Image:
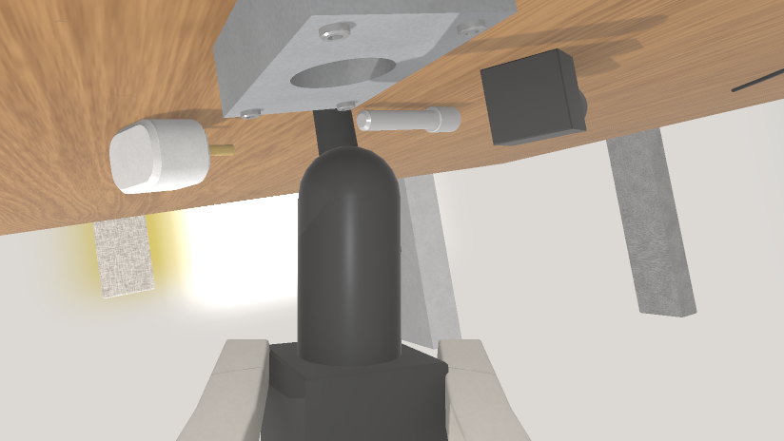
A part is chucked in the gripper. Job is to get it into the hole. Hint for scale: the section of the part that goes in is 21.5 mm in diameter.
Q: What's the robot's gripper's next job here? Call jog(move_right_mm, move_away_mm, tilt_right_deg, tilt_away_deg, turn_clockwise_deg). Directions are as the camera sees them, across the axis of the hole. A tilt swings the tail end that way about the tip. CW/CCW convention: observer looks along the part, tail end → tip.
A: jog(1.2, -6.1, 9, 0, 0)
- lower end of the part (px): [349, 147]
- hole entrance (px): [343, 74]
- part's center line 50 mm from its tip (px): [349, 388]
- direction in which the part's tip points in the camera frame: [0.00, -1.00, 0.07]
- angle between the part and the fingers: 61 deg
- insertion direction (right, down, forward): [-0.16, -0.98, 0.07]
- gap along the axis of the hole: 14.2 mm
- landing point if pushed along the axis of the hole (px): [338, 81]
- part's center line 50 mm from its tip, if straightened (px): [388, 385]
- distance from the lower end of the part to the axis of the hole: 6.2 mm
